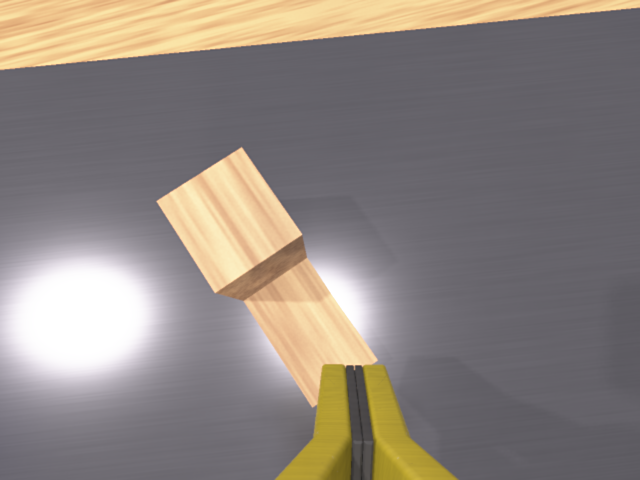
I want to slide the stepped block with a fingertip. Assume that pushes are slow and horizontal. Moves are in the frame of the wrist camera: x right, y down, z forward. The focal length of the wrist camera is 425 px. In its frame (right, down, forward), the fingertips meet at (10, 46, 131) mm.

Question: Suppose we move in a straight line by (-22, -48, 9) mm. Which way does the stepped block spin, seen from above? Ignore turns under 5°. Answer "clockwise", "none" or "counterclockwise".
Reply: counterclockwise

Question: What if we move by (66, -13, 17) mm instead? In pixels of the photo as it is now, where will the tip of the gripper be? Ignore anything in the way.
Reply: (537, 334)
